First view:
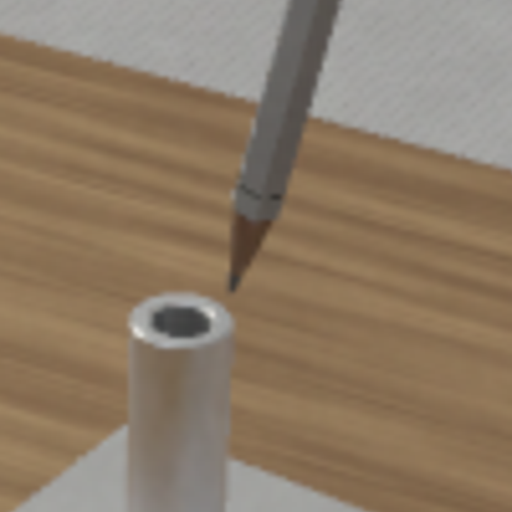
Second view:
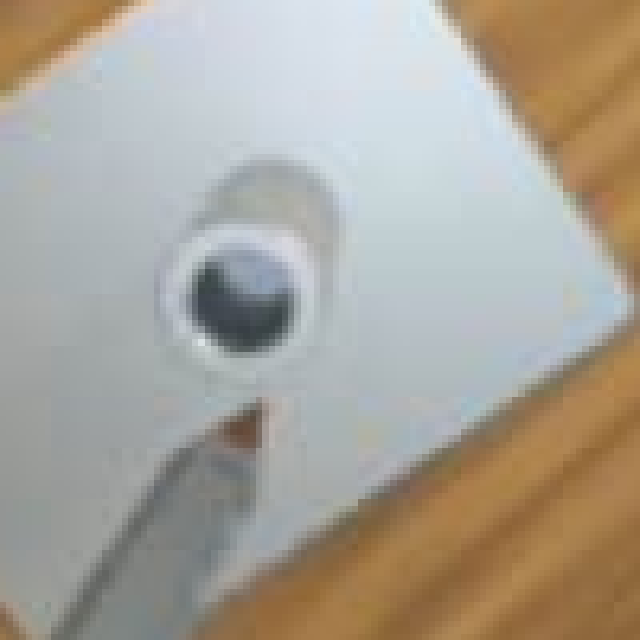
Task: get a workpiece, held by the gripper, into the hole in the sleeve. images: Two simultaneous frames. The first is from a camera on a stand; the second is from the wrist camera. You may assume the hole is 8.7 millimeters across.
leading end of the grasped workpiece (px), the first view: (231, 293)
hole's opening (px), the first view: (181, 319)
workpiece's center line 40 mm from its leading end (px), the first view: (296, 62)
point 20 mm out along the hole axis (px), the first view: (185, 195)
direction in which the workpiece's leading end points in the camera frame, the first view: [-0.16, 0.81, 0.56]
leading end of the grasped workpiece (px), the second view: (260, 403)
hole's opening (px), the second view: (240, 304)
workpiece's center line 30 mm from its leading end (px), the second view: (166, 557)
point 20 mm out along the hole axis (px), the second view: (219, 355)
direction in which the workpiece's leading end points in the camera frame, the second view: [0.00, -0.21, 0.98]
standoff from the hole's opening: 1.8 mm
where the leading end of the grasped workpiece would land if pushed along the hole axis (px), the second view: (262, 398)
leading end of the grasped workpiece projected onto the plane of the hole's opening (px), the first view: (230, 303)

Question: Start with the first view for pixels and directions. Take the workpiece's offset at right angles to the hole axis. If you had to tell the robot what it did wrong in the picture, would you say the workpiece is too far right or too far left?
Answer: I'd say it's too far right.

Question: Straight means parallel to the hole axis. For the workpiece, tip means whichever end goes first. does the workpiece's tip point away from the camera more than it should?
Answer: yes

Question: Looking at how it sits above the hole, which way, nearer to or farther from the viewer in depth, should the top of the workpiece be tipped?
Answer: Away from the viewer

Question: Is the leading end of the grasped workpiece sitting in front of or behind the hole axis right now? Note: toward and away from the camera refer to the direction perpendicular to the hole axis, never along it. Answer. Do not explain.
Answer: behind

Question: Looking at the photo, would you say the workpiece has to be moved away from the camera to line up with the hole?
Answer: No
